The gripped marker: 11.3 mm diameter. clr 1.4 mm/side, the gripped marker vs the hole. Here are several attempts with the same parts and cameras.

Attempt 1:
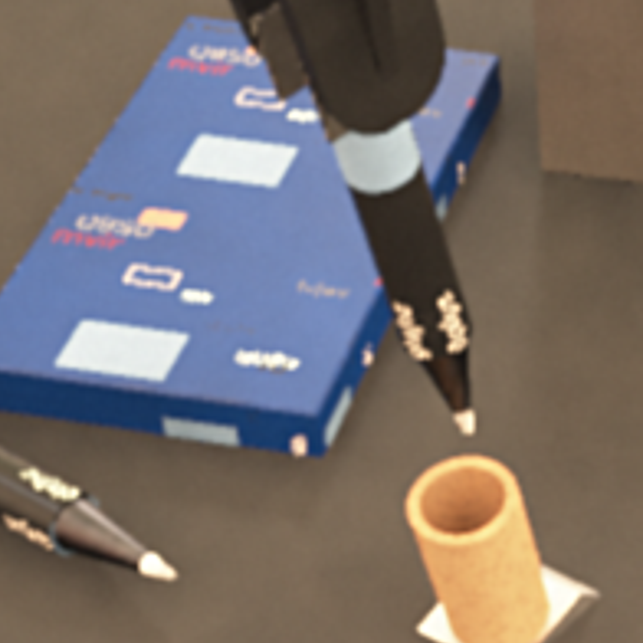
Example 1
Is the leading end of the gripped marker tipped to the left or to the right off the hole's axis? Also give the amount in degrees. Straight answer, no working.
1° right
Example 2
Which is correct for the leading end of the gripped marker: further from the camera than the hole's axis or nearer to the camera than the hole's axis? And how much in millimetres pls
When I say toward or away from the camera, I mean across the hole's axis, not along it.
13.7 mm further

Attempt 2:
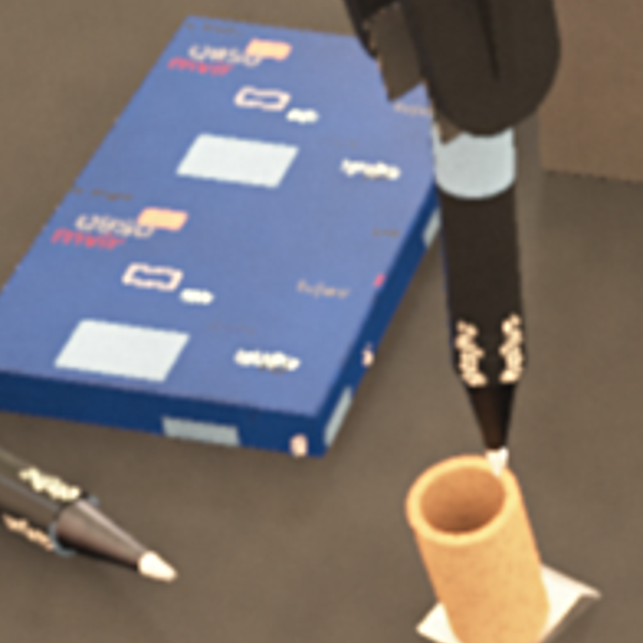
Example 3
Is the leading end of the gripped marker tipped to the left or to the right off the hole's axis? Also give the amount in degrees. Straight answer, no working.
9° left
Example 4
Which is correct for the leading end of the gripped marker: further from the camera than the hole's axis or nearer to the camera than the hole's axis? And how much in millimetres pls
3.0 mm further

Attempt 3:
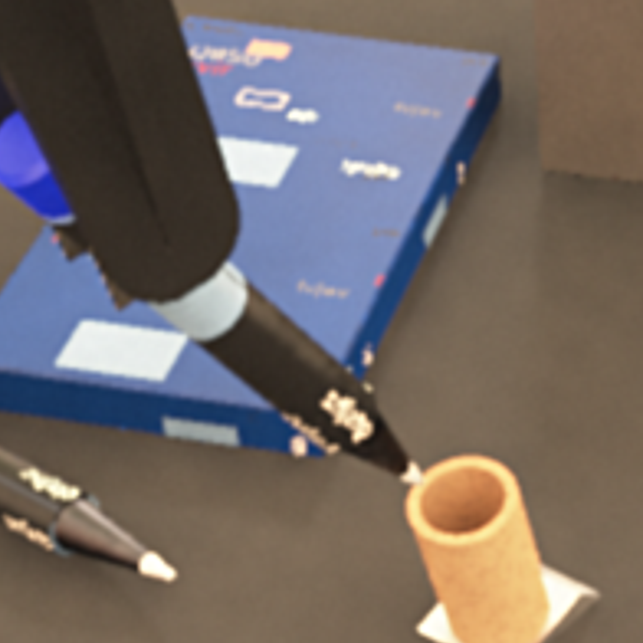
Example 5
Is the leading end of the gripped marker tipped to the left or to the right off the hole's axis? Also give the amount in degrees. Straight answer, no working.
19° right
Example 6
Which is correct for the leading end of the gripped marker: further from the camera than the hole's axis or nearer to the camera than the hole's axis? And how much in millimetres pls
1.7 mm nearer

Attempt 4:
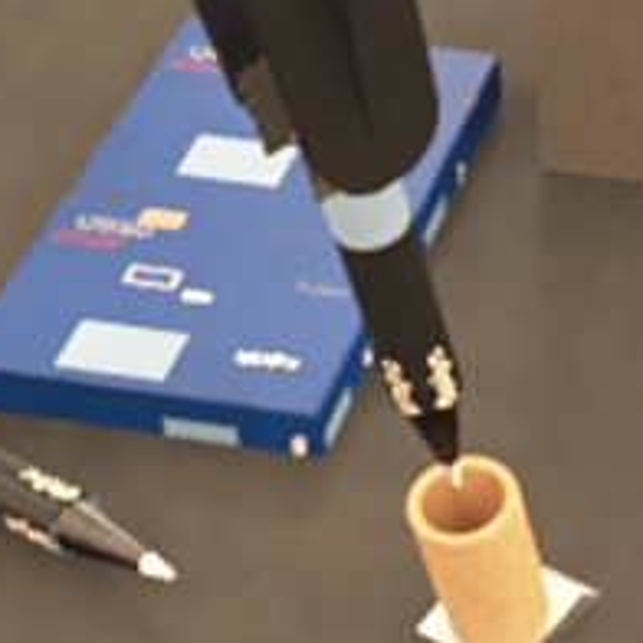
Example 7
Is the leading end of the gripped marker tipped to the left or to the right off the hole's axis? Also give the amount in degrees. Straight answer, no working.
0°
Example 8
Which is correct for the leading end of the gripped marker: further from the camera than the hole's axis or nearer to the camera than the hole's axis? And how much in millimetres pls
0.0 mm
